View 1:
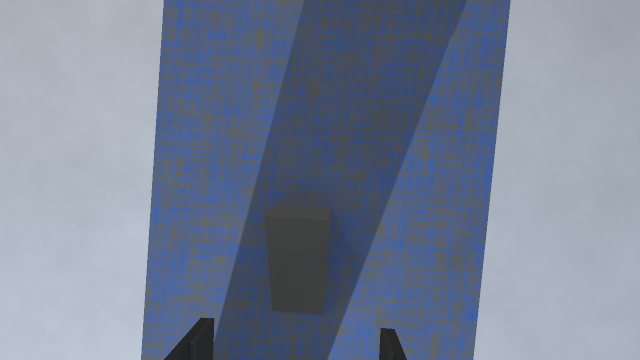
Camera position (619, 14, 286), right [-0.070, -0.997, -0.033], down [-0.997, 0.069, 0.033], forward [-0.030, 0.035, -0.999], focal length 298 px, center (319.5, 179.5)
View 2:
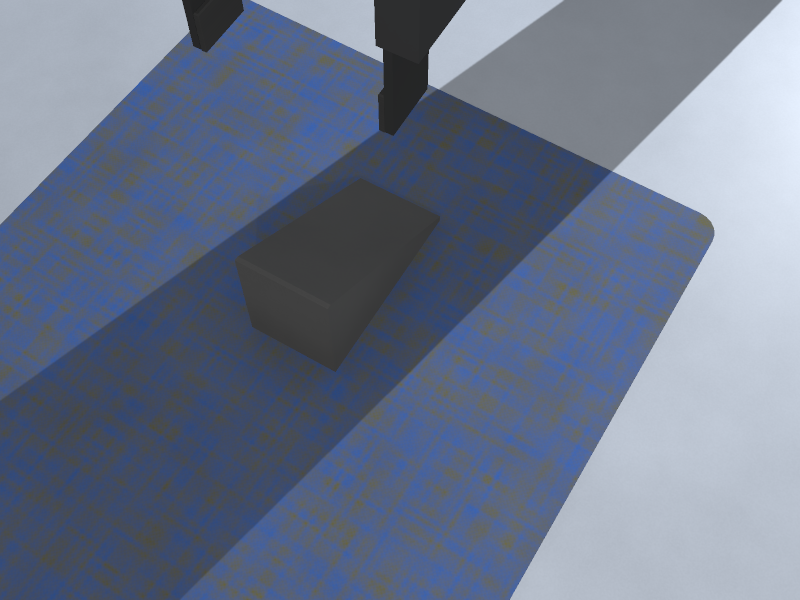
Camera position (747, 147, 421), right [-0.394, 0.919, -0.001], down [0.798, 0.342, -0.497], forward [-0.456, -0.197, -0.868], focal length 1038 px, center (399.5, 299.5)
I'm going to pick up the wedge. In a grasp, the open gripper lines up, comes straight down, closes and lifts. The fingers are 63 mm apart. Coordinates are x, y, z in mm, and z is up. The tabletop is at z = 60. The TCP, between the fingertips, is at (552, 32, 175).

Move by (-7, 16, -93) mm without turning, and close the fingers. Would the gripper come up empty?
No

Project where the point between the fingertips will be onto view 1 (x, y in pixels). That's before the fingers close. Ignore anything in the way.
(288, 280)
